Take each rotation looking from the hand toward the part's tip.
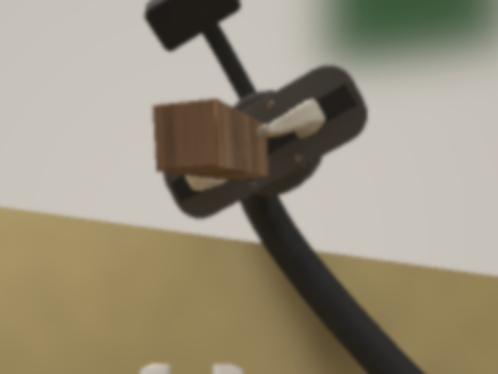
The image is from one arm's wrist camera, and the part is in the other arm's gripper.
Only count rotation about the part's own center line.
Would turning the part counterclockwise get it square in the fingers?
No
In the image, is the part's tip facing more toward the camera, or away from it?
Toward
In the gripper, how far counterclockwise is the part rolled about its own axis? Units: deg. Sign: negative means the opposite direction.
24
